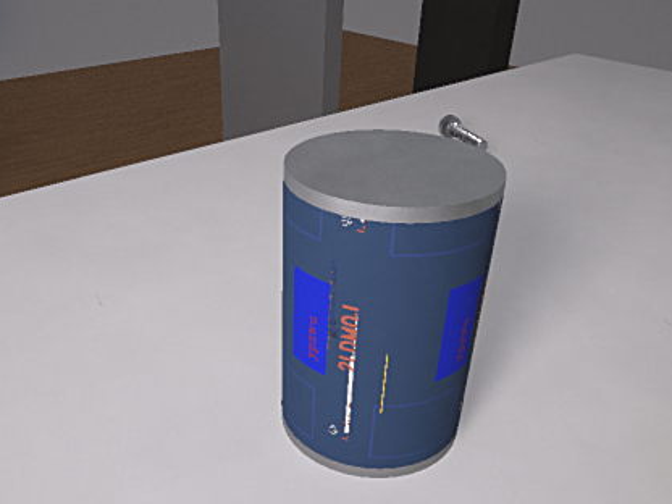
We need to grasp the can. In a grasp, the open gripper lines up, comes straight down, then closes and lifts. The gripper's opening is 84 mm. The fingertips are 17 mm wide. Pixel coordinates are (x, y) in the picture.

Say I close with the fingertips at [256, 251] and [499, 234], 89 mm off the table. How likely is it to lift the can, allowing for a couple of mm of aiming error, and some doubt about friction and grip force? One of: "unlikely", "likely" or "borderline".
borderline
